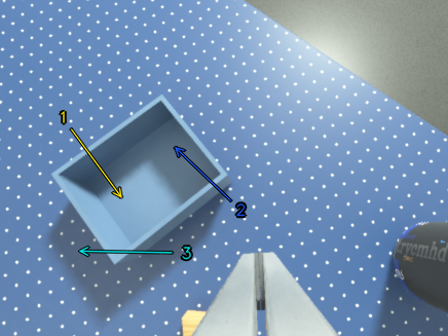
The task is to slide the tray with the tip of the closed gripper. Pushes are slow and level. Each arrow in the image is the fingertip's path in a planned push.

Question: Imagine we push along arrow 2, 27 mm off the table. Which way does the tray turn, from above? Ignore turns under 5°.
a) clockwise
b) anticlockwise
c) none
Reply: b
